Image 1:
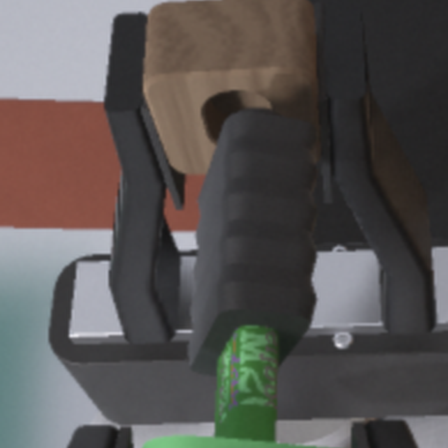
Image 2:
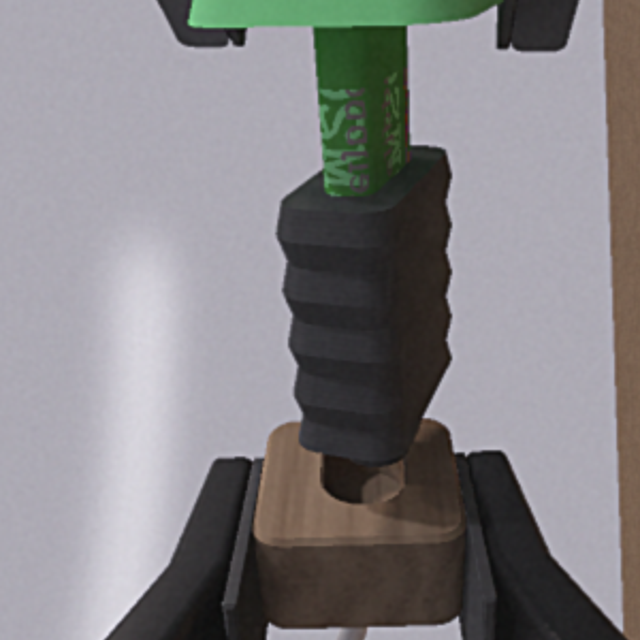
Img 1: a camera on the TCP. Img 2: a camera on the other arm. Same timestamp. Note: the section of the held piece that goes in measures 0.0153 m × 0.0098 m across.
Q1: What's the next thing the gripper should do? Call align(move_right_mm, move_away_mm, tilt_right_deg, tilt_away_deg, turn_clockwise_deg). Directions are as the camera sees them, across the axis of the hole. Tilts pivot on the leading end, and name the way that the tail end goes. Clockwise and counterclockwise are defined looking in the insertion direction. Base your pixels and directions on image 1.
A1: align(-2.7, 2.3, 2, 0, -20)
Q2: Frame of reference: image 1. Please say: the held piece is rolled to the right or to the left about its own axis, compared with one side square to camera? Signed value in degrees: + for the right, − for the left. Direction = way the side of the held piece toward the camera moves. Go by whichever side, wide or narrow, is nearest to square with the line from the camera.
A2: 12
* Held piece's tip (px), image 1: (255, 132)
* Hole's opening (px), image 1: (240, 123)
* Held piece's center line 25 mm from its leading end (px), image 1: (250, 261)
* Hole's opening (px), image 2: (363, 465)
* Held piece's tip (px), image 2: (383, 438)
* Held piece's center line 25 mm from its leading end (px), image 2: (375, 283)
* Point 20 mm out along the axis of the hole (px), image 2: (360, 346)
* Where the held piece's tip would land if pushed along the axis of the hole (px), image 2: (383, 457)
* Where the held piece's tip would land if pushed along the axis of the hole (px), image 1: (255, 115)
